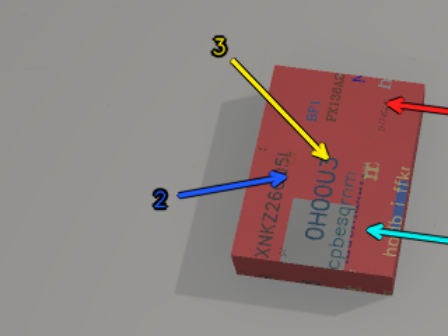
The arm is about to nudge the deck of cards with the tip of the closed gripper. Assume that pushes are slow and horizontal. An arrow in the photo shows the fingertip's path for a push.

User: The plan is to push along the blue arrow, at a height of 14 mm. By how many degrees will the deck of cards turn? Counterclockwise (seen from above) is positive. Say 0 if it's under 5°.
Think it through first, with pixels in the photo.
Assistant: The push goes from (179, 195) to (283, 177).
In the photo, it goes mostly right.
The center of mass is at (332, 177). Projected to the push's height, it's at (331, 172).
The push's line passes through the center of mass.
Pushing right, through the center of mass, slides it with almost no turn.
Answer: 0
